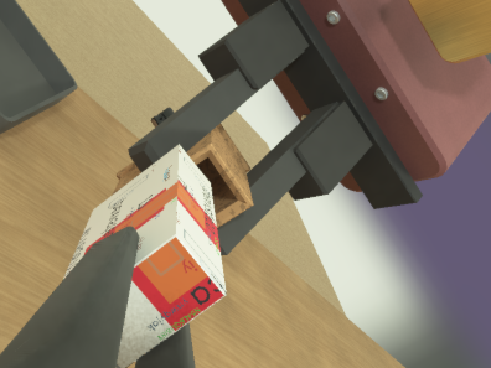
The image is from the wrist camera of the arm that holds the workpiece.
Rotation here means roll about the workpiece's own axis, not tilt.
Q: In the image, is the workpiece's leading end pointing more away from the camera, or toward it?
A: away
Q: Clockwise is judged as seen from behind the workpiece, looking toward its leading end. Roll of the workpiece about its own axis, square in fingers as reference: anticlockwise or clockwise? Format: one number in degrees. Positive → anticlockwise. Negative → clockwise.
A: 9
